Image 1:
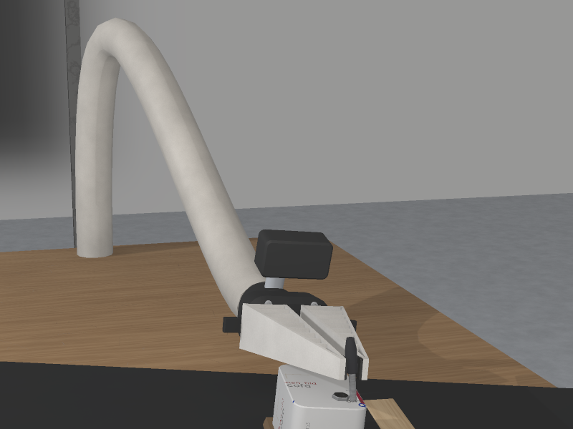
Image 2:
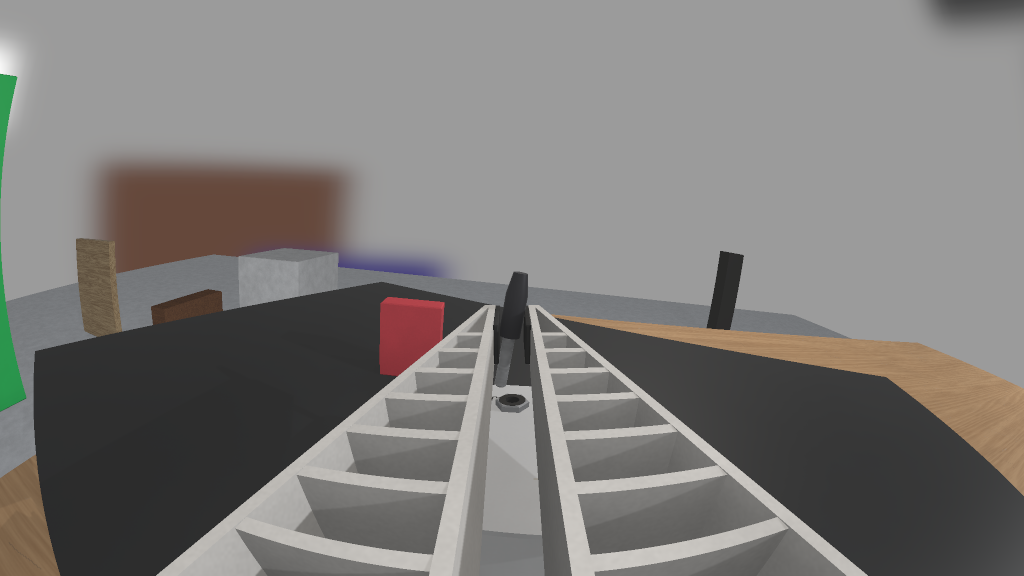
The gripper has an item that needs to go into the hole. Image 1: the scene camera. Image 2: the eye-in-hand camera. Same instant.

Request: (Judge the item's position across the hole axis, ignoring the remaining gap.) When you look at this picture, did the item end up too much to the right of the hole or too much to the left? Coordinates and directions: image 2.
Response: left
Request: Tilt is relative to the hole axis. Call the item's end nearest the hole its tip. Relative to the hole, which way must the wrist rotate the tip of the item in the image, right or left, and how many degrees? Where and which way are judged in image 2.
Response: Right, 10 degrees
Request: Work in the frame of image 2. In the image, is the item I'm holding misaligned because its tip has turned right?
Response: No
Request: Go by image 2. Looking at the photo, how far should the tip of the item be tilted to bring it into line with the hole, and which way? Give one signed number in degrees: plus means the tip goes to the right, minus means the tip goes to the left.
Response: 10°
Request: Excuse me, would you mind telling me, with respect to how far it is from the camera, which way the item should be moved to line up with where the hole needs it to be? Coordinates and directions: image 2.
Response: Nearer the camera
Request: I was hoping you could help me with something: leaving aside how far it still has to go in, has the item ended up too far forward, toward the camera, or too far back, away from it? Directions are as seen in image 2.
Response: back
